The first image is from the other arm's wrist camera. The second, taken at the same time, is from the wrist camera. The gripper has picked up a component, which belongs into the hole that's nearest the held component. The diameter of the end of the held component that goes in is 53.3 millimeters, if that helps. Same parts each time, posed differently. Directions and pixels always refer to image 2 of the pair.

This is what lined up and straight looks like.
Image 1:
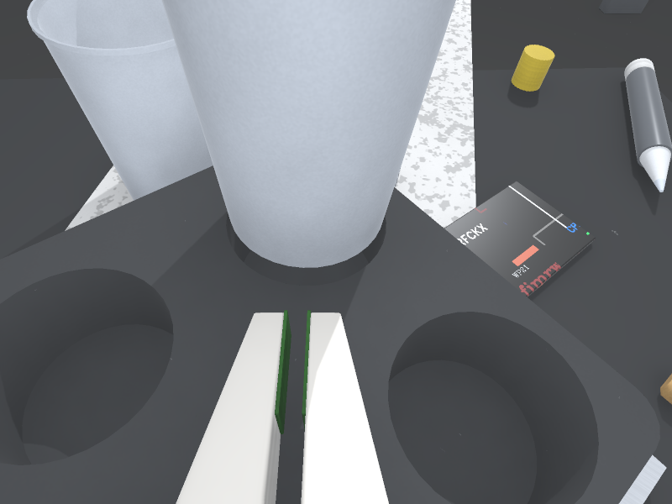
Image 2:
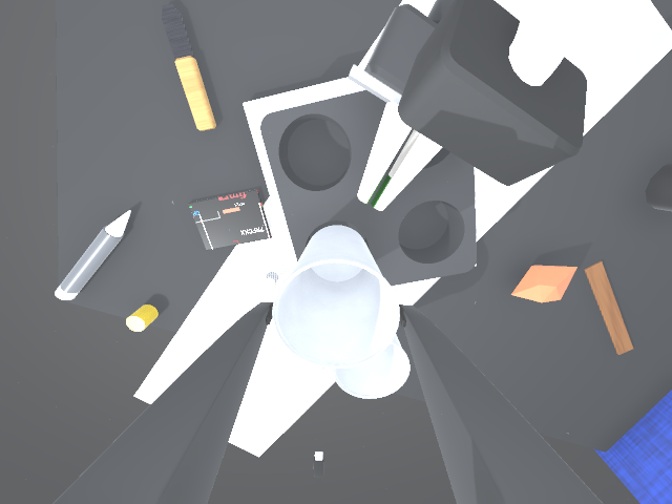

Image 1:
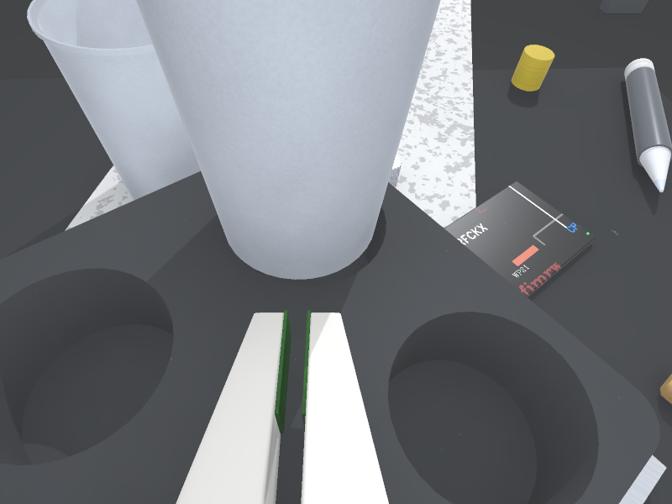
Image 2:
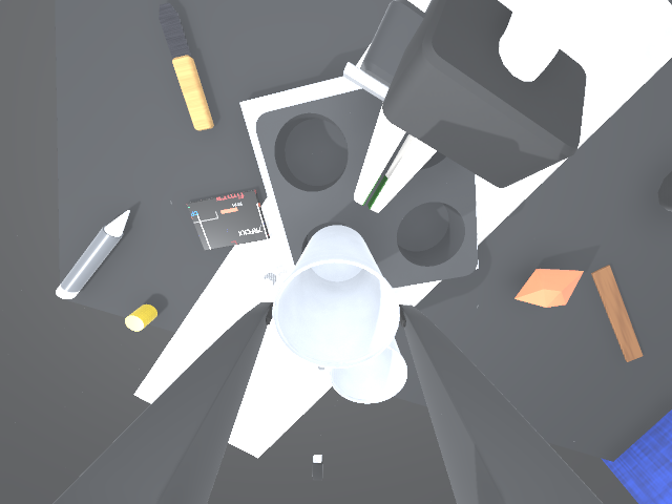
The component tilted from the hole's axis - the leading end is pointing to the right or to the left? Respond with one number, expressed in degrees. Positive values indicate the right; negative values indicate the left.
-1

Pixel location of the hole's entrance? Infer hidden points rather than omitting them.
(334, 253)

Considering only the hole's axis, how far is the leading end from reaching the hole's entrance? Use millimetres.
2.6 mm

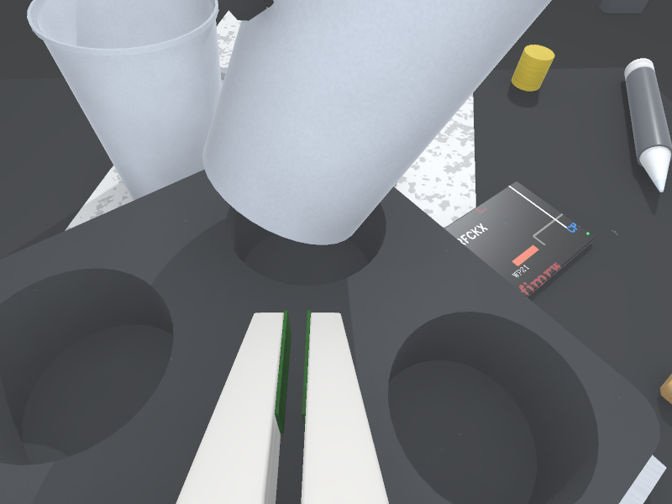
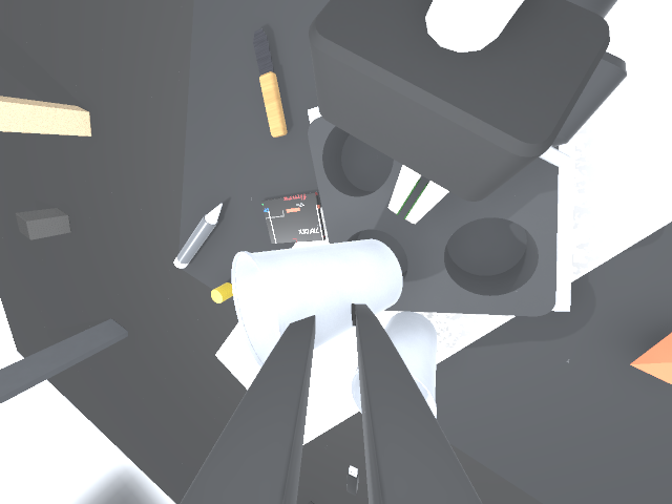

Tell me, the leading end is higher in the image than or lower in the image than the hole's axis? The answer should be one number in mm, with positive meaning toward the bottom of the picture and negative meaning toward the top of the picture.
0.2

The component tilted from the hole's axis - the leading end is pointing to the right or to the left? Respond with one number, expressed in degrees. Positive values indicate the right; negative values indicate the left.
28

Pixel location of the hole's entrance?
(372, 263)

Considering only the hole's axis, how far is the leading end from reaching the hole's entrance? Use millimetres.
20.0 mm

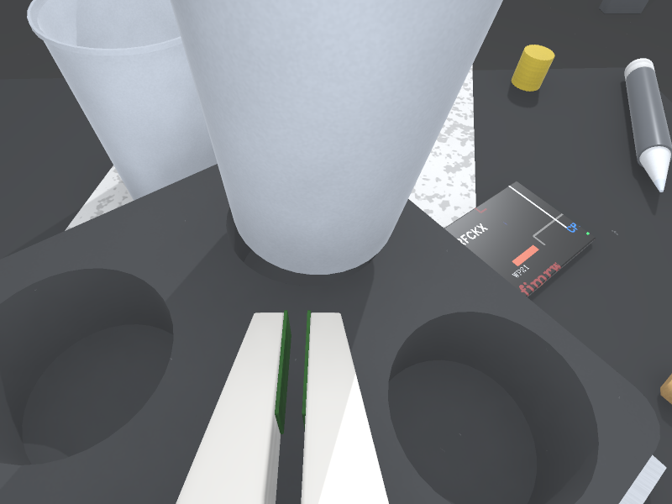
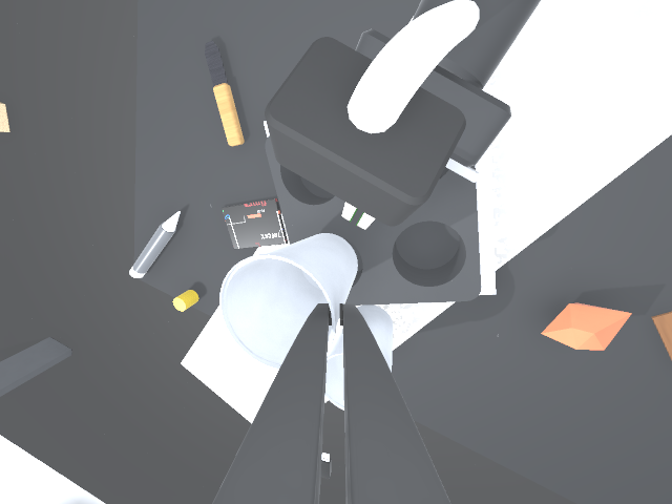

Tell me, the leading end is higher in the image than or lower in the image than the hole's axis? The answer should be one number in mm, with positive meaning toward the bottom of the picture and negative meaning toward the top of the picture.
-6.3

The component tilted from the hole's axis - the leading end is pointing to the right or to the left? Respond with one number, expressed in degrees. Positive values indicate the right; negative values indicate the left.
0

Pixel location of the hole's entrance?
(332, 264)

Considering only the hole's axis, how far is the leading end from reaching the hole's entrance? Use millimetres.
13.6 mm
